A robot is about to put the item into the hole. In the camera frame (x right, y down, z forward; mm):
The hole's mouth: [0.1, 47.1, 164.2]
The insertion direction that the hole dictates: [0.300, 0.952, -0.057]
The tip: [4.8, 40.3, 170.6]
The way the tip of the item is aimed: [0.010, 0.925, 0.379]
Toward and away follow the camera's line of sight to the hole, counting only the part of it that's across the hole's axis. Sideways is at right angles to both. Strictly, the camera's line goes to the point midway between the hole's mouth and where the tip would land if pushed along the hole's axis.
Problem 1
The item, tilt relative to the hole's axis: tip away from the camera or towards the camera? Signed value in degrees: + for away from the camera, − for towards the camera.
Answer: 27
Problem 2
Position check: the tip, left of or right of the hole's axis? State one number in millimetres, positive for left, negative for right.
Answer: -7
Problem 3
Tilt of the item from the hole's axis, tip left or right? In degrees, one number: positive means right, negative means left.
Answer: -14
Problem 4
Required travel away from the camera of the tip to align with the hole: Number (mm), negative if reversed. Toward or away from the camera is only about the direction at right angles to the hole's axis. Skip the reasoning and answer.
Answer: -6
